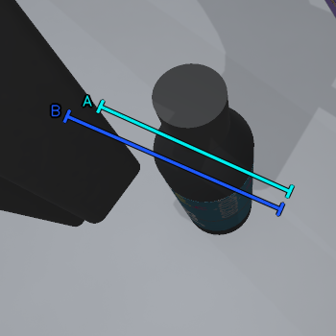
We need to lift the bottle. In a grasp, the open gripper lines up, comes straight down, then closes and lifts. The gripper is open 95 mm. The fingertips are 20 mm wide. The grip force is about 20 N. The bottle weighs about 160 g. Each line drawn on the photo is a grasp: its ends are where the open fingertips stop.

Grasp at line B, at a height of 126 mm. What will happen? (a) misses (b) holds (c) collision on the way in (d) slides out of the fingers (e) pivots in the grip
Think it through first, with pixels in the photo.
Open fingertips: [67, 116] and [280, 209]
Way in: clear.
The fingers overlap it by 14 mm from their tips.
They meet a corner or a slope.
That's too steep for friction to hold.
Answer: d
